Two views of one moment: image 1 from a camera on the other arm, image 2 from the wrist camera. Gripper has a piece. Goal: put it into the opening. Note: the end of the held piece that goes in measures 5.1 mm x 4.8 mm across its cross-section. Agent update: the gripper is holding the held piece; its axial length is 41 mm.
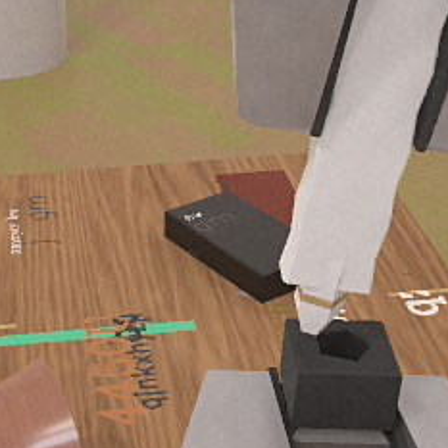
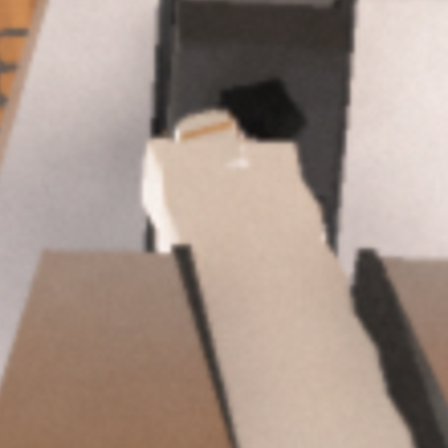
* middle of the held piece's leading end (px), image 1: [310, 328]
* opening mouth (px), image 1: [342, 343]
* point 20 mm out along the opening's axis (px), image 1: [369, 169]
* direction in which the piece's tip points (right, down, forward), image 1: [-0.14, 0.87, 0.48]
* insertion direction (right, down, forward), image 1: [-0.03, 0.87, 0.48]
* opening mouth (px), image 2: [258, 121]
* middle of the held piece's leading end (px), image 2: [203, 128]
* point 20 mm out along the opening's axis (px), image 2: [279, 278]
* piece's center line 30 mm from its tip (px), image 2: [289, 387]
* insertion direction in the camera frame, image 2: [0.12, -0.40, 0.91]
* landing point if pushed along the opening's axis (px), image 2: [202, 116]
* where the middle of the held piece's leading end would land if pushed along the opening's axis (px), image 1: [308, 342]

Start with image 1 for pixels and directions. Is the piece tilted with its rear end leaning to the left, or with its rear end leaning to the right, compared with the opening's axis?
right
